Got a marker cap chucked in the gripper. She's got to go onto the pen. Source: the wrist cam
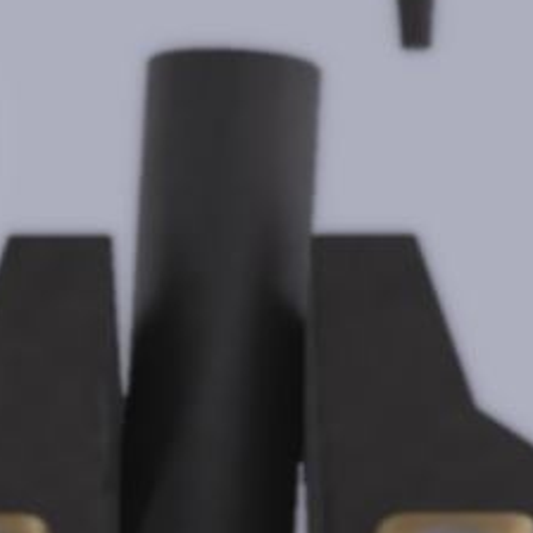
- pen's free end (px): (416, 47)
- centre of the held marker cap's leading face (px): (234, 61)
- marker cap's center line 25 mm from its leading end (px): (208, 509)
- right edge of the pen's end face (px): (432, 47)
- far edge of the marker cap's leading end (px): (239, 76)
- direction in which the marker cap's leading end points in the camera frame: [0.06, -1.00, 0.08]
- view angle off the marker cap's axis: 80°
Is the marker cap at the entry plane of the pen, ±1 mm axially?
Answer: yes
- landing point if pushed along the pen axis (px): (234, 50)
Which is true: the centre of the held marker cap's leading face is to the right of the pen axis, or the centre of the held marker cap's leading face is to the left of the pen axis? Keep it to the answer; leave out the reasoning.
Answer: left
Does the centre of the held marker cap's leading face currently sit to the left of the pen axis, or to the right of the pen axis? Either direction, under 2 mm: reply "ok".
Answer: left
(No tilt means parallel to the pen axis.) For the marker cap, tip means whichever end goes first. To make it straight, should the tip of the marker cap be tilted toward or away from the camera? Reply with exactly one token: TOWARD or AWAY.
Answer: AWAY
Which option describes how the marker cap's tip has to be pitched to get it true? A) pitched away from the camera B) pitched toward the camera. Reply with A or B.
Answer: A
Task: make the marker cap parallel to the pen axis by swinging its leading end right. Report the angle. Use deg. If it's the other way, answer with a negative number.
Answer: -4
